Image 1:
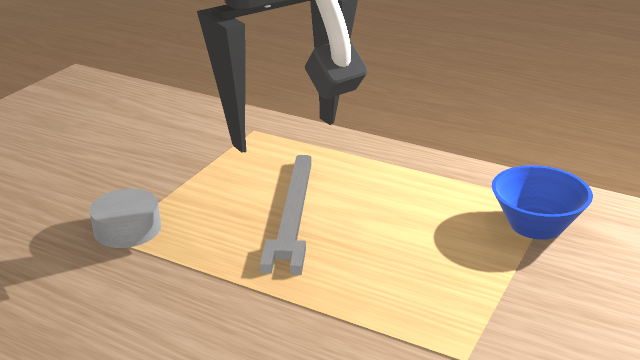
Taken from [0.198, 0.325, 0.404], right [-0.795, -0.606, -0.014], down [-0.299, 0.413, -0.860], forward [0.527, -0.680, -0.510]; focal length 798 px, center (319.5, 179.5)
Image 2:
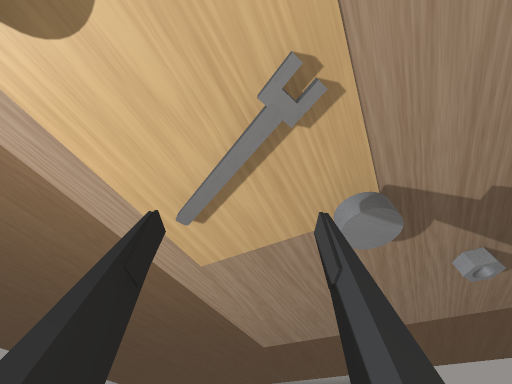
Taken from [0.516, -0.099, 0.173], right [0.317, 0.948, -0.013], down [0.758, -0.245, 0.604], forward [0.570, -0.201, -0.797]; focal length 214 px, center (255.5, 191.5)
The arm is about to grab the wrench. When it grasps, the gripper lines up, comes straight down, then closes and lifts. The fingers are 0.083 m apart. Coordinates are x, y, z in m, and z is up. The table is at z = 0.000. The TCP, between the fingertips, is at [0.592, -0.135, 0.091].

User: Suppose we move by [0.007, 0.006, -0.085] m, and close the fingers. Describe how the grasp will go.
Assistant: It's held firmly, and lifts cleanly.

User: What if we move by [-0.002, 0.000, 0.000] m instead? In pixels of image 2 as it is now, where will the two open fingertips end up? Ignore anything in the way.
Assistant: [160, 218] and [315, 219]

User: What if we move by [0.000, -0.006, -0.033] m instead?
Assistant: [172, 188] and [297, 189]

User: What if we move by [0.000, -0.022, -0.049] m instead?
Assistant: [160, 180] and [272, 181]
